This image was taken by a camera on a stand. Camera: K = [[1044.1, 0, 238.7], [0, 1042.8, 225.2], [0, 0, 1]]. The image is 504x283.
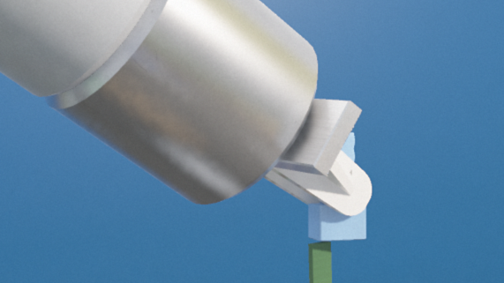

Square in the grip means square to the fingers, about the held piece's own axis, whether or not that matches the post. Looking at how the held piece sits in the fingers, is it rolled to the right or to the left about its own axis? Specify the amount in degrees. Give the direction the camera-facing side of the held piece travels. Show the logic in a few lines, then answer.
Across its bottom, its midline runs from [313, 239] to [359, 237]
Square in the fingers, that would run from [316, 240] to [356, 237]
So it's rolled about 15° to the left
Answer: left, 15 deg

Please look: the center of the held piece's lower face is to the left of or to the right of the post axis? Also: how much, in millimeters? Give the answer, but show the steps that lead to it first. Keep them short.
Bottom at [336, 238], post at [319, 242]
Gap along the axis ≈ 1.1 mm
Pushed straight on, it lands at [337, 241]
Its miss has a component of 17.4 px to the right
Scale that way ≈ 2.91 px/mm
Offset = 17.4 / 2.91 = 6.0 mm
Answer: right, 6.0 mm

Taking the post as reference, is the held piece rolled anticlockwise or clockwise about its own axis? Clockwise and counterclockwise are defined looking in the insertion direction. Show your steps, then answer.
Across its bottom, its midline runs from [313, 239] to [359, 237]
Matched to the post, that would run from [316, 240] to [356, 237]
So it's rolled about 15° clockwise
Answer: clockwise

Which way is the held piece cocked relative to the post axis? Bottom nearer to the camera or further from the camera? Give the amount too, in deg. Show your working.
If it were straight, the held piece would be seen about 78° from end-on
It's seen about 84° from end-on
Its tail end leans 84 - 78 = 6° further from the camera, so its bottom points nearer to the camera
Answer: nearer, 6 deg

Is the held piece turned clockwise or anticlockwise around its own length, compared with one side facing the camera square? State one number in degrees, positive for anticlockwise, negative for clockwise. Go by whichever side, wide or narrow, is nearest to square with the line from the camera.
22

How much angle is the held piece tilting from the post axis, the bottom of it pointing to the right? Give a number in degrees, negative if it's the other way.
-1
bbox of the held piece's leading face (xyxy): [307, 236, 366, 241]
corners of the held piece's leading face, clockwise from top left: [307, 237], [353, 236], [366, 239], [320, 241]
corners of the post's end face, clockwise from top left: [308, 243], [326, 240], [331, 241], [312, 244]
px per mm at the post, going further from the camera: 0.6
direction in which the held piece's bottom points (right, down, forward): [0.01, 1.00, 0.10]
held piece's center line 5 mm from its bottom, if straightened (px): [336, 224]
